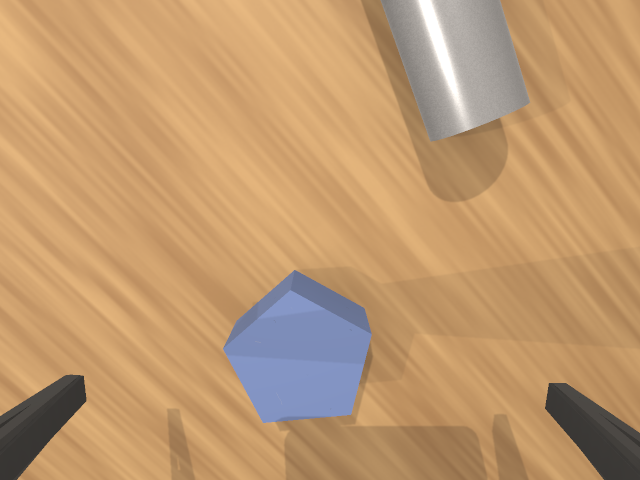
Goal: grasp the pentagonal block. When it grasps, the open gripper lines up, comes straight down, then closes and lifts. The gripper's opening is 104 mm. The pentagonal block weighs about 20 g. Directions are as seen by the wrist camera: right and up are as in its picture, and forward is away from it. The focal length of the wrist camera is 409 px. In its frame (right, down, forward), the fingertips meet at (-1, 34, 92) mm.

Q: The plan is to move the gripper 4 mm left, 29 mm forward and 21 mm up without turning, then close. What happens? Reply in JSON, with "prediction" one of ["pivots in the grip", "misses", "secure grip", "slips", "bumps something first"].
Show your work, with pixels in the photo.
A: Open fingertips: (127, 280) and (477, 286)
Their height above the table: 8 mm
Way in: clear.
The fingers overlap it by 12 mm from their tips.
They meet a corner or a slope.
That's too steep for friction to hold.
Answer: {"prediction": "slips"}
